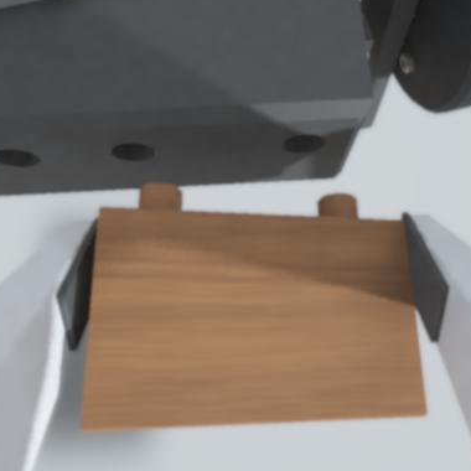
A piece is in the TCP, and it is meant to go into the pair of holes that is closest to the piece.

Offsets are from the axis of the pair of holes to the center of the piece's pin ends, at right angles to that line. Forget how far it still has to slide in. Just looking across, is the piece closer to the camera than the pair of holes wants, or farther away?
closer
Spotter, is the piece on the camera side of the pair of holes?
Yes
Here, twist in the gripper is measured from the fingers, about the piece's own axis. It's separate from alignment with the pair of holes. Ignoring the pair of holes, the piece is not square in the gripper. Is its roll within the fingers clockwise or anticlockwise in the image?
Clockwise
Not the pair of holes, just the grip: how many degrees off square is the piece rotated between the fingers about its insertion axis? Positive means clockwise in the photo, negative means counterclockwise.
12°
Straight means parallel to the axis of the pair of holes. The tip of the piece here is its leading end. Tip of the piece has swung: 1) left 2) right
2
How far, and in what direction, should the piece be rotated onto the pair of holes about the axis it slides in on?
12 degrees counterclockwise
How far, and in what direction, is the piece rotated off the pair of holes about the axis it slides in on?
12 degrees clockwise
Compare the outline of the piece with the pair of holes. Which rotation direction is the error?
Clockwise
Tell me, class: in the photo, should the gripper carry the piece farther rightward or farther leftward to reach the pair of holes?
It should carry it farther leftward.
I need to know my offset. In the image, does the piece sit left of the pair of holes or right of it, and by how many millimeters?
Right of it, 5.8 mm
